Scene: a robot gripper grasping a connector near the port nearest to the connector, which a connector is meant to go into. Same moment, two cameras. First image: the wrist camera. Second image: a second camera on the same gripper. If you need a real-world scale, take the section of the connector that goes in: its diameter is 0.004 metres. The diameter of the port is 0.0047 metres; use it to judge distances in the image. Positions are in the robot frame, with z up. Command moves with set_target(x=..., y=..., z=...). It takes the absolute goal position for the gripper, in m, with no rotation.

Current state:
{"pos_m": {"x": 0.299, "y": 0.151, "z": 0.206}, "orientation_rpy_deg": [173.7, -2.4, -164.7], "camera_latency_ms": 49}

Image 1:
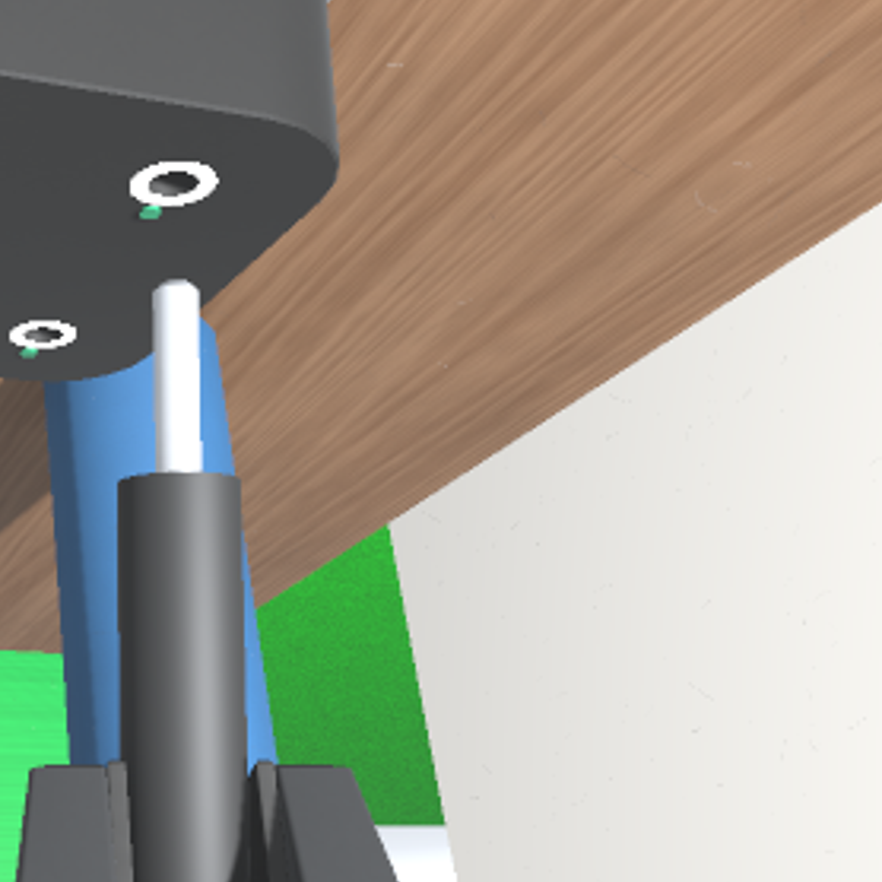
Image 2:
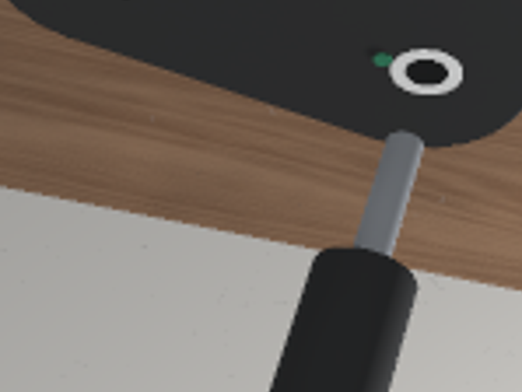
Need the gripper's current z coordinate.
0.206 m
